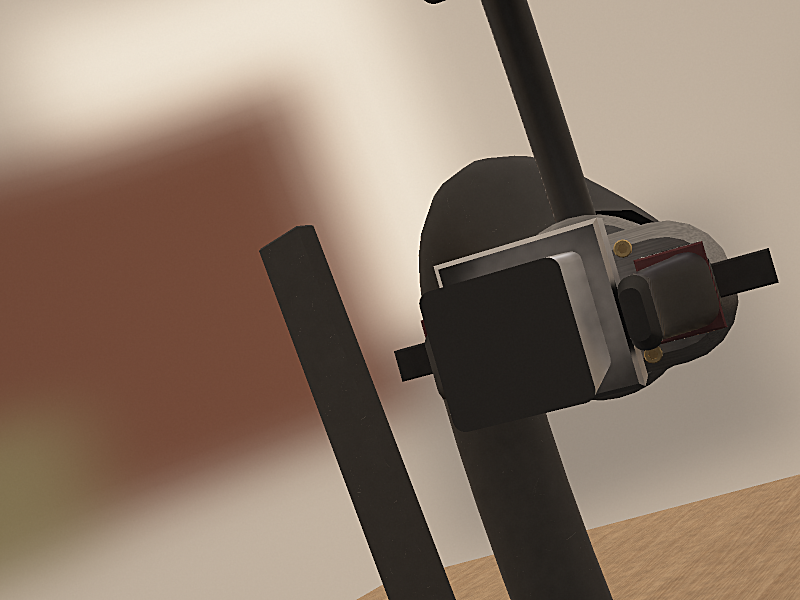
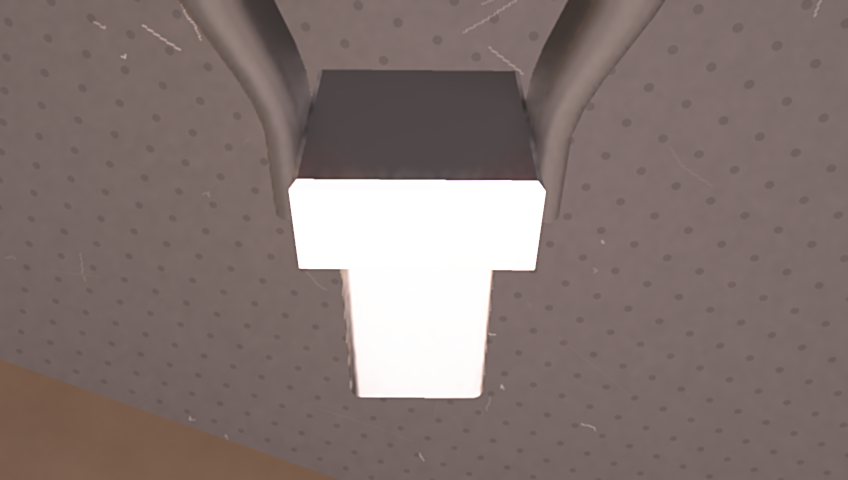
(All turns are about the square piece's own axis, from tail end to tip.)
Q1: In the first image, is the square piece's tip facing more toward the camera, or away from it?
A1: toward
